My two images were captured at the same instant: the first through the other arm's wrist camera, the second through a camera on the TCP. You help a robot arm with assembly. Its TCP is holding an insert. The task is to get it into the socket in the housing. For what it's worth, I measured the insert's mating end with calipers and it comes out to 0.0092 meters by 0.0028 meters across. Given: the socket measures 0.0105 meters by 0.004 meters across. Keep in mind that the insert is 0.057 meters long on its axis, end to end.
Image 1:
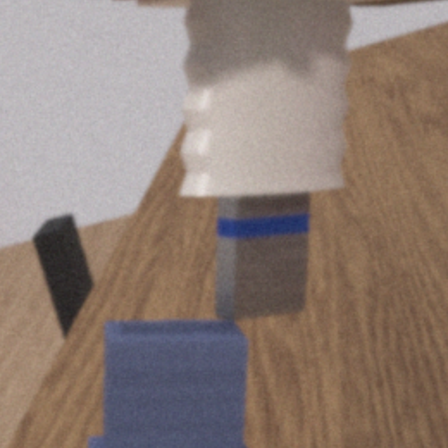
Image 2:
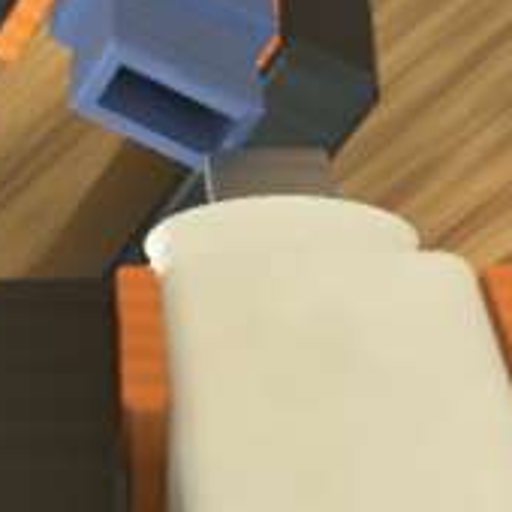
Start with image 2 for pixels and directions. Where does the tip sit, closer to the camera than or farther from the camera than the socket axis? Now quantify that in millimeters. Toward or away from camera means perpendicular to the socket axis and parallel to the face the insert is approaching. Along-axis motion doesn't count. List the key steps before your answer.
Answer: Image 2: tip at (265, 163), socket at (167, 112)
Image 1: tip at (260, 314), socket at (174, 327)
Let g be the gap along the axis, d the offset away from image 2's camera, and s the offset to the right in image 2
s ≈ 7.1 mm
In image 2 it looks 4.3 mm out along the axis: 0.49 g + 0.87 d - 0.04 s = 4.3
In image 1 it looks 1.6 mm out along the axis: 0.97 g - 0.19 d + 0.18 s = 1.6
Solving: g = 1.2 mm, d = 4.6 mm
=> farther, 4.6 mm
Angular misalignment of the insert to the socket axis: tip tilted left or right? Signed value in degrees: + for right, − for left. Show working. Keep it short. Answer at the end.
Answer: Tip at (265, 163)
30 mm back along its center line: (311, 387)
If it were straight, that would be at (298, 408)
The difference has a component of 14.0 px right
At about 15.99 px/mm, that's 14.0 / 15.99 = 0.9 mm
Its tail end leans asin(0.9 / 30) = 2° that way, so its tip points left
=> -2
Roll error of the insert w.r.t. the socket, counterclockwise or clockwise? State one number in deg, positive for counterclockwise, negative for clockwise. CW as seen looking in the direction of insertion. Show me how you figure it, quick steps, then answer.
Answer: Across its tip, its midline runs from (208, 164) to (321, 163)
Matched to the socket, that would run from (216, 140) to (313, 187)
So it's rolled about 29° counterclockwise
=> 29
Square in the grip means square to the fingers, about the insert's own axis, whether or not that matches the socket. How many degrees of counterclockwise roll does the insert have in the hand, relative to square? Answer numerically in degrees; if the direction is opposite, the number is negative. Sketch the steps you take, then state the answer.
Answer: Across its tip, its midline runs from (208, 164) to (321, 163)
Square in the fingers, that would run from (208, 164) to (321, 163)
So it's rolled about 0°
=> 0
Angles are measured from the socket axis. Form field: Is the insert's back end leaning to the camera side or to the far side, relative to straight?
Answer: The back end leans 3° to the camera side.
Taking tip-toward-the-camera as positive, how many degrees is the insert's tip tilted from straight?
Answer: -3 degrees
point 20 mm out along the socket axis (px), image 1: (180, 122)
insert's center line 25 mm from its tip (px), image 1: (269, 52)
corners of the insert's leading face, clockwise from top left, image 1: (217, 316), (284, 307), (302, 311), (234, 321)
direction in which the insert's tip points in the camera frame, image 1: [0.02, 0.97, 0.23]
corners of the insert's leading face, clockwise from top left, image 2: (209, 149), (322, 148), (321, 178), (208, 179)
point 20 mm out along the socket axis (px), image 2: (174, 257)
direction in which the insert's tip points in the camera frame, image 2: [0.02, -0.42, 0.91]
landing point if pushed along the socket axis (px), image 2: (264, 155)
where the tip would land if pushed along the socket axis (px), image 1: (259, 326)
